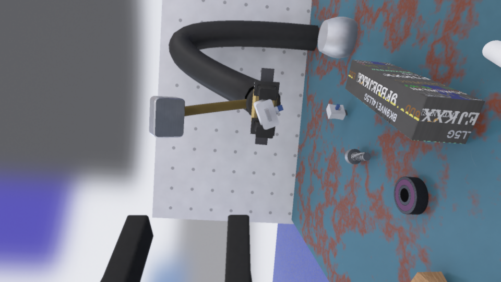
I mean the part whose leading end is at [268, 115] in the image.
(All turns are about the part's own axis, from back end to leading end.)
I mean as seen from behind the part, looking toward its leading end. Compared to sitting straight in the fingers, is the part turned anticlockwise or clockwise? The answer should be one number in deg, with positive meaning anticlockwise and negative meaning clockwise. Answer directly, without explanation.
-24.3
